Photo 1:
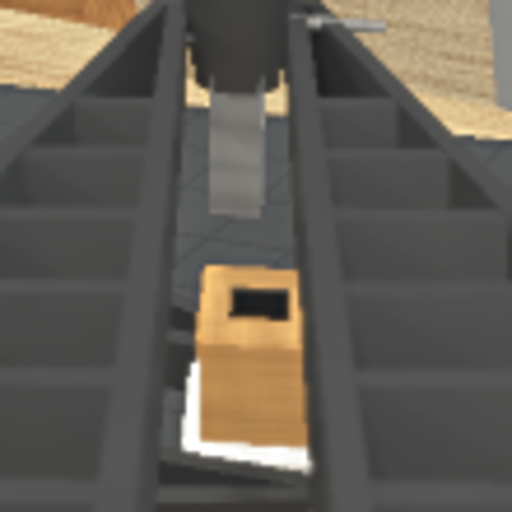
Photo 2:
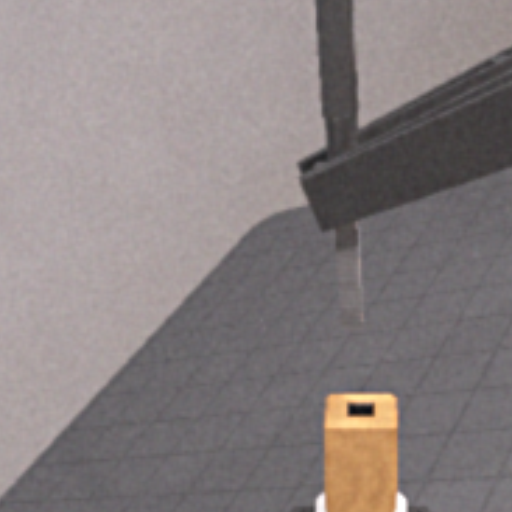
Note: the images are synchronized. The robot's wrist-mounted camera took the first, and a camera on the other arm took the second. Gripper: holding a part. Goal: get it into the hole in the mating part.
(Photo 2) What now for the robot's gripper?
Tilt the part's back end 3° to the right, pivoting on its tip. Shift the part 1.1 mm to the right and 2.3 mm away from the viewer. Then guide it straight in.

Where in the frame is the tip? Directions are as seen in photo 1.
[236, 205]

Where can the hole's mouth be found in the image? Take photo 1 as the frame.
[260, 303]

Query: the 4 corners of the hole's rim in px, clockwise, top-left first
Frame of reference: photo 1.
[234, 288], [289, 291], [287, 319], [231, 315]

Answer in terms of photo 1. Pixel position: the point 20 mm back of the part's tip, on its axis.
[237, 27]

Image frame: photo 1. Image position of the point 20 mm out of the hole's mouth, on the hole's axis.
[262, 148]

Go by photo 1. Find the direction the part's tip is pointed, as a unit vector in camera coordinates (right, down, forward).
[0.00, 0.81, 0.59]

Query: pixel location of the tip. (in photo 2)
[352, 326]

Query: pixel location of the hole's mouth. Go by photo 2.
[360, 408]

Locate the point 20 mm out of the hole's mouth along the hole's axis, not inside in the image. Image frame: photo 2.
[360, 254]

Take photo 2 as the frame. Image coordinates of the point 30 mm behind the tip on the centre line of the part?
[338, 65]

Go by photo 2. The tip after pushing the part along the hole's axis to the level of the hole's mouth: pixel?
[352, 415]

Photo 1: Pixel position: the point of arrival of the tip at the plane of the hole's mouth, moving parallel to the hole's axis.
[236, 293]

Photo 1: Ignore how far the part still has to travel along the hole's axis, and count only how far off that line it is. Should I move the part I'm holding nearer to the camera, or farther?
I should move it nearer.
